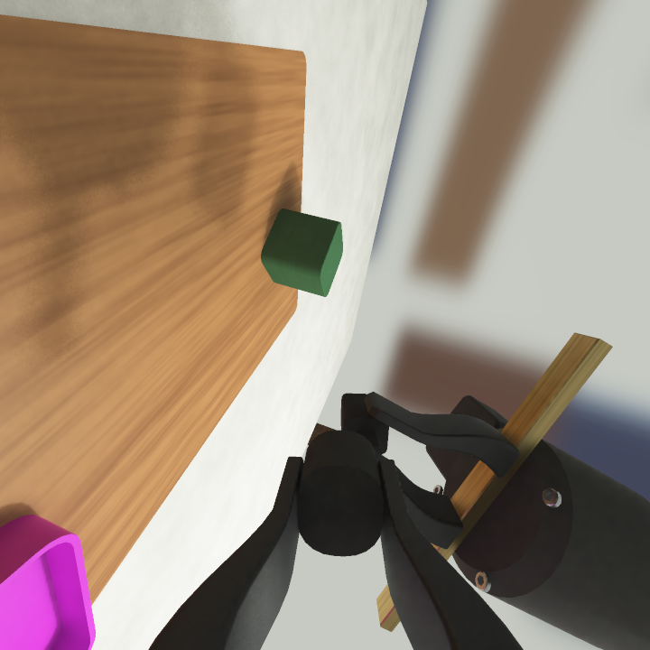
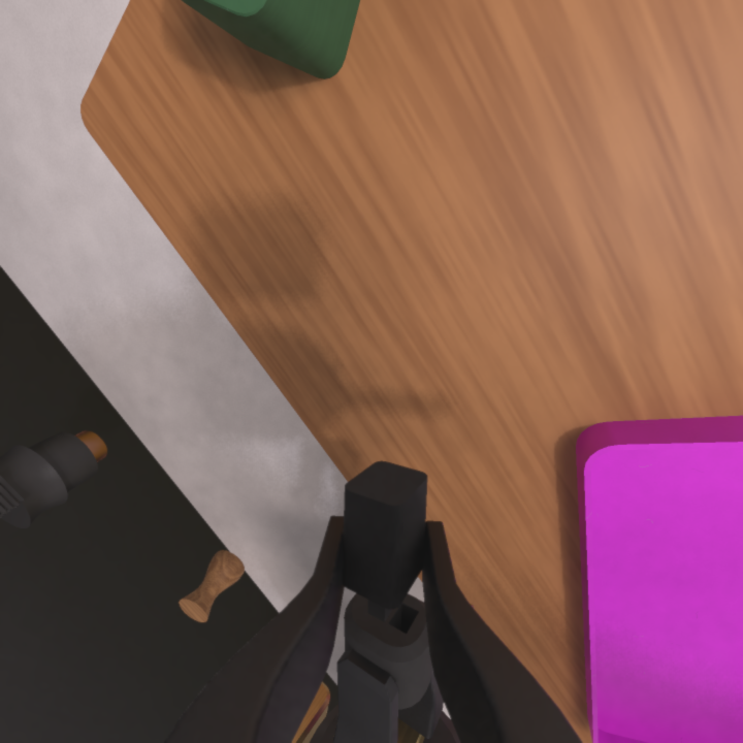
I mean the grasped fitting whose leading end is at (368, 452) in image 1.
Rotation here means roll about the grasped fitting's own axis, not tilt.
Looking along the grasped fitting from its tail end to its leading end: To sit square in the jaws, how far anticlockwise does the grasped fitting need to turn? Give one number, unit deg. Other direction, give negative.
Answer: 28
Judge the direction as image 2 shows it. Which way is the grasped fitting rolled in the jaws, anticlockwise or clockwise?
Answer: Clockwise
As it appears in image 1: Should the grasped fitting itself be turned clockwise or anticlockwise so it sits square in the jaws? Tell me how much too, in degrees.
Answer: 28 deg clockwise
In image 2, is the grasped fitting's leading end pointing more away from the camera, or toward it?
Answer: Away
